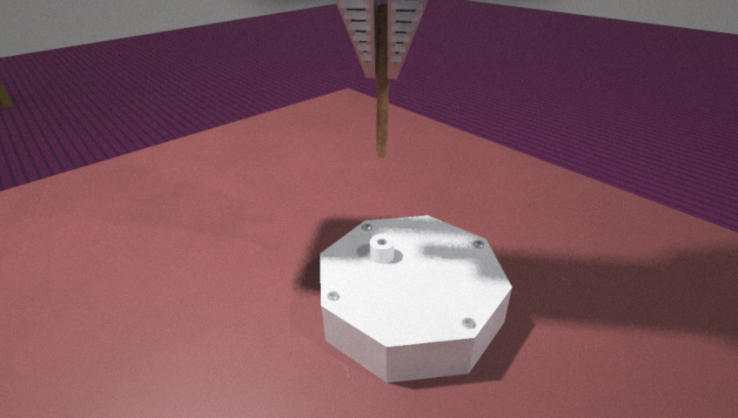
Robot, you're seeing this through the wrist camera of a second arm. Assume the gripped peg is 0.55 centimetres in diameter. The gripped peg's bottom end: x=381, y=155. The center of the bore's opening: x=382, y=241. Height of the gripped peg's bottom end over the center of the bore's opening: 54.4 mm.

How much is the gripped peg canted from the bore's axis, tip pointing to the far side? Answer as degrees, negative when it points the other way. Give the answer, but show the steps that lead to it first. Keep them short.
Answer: If it were straight, the gripped peg would be seen about 63° from end-on
It's seen about 65° from end-on
Its top leans 65 - 63 = 2° to the far side, so its tip points to the near side
Answer: -2

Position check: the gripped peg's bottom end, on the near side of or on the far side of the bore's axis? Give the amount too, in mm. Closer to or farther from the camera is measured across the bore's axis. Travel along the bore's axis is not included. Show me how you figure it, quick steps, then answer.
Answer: Tip at x=381, y=155, bore at x=382, y=241
Gap along the axis ≈ 54.4 mm
Pushed straight in, it lands at x=382, y=240
Its miss has a component of 0.8 px to the far side
Scale that way ≈ 1.08 px/mm
Offset = 0.8 / 1.08 = 0.7 mm
Answer: far side, 0.7 mm

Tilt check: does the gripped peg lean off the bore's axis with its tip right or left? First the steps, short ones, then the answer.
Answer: Tip at x=381, y=155
50 mm back along its center line: x=383, y=52
If it were straight, that would be at x=380, y=53
The difference has a component of 3.1 px right
At about 2.27 px/mm, that's 3.1 / 2.27 = 1.4 mm
Its top leans asin(1.4 / 50) = 2° that way, so its tip points left
Answer: left
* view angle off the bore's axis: 52°
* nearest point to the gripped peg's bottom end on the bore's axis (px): x=381, y=156
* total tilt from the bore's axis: 2°
